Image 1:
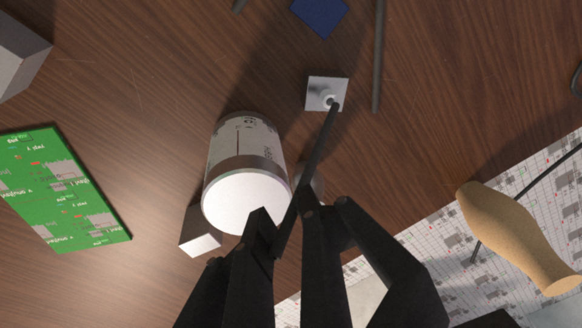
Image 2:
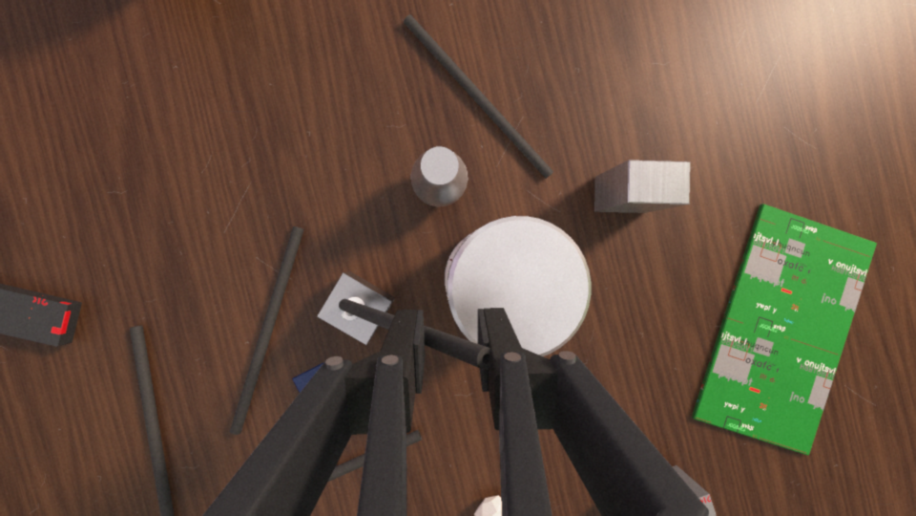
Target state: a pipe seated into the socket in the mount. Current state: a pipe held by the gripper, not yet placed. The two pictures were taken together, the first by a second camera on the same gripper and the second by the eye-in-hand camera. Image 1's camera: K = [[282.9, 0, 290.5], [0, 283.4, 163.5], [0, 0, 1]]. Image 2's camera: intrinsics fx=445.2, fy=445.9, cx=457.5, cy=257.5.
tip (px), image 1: (335, 105)

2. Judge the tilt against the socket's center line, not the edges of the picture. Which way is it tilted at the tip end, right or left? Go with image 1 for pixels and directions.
right

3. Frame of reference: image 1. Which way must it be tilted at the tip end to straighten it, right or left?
left
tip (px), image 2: (344, 304)
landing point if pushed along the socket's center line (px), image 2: (345, 304)

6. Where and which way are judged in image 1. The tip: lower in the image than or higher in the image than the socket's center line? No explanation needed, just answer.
lower
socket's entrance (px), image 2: (350, 310)

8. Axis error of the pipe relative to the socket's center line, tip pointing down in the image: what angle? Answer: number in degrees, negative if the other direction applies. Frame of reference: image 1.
-11

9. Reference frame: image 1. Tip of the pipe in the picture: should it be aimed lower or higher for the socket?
lower
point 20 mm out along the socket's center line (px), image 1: (337, 112)
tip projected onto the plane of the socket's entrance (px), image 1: (334, 103)
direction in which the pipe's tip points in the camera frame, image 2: [-0.53, -0.03, 0.85]
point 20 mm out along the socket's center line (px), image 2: (342, 314)
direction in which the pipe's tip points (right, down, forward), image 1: [0.33, -0.69, 0.65]
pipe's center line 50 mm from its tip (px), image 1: (319, 146)
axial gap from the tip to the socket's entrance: 3.3 mm
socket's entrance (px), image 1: (330, 101)

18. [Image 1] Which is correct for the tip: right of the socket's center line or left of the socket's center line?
right

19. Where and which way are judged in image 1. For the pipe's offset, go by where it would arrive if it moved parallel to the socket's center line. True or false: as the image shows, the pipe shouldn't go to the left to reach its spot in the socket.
False
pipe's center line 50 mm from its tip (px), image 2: (379, 318)

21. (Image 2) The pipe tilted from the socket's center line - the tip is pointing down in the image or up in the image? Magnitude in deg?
up, 1 degree

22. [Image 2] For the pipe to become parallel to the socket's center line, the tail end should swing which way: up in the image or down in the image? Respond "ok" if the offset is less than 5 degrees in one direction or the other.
ok
